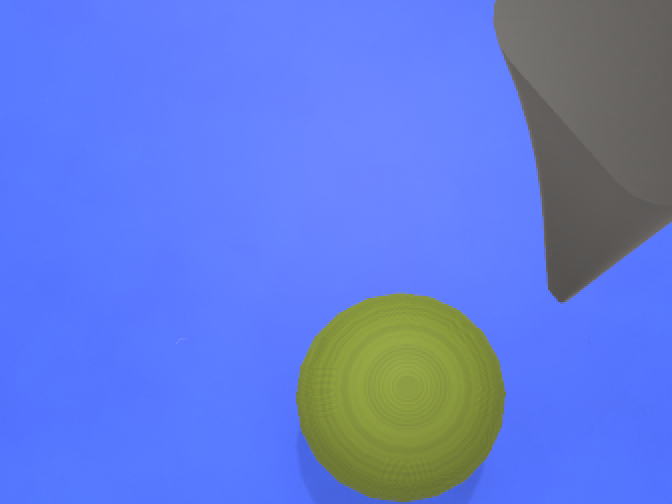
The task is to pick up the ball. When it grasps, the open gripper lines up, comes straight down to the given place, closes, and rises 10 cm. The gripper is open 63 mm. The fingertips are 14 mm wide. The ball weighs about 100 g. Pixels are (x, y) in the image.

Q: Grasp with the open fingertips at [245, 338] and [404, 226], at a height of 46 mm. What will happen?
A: The fingers miss it, and close on air.
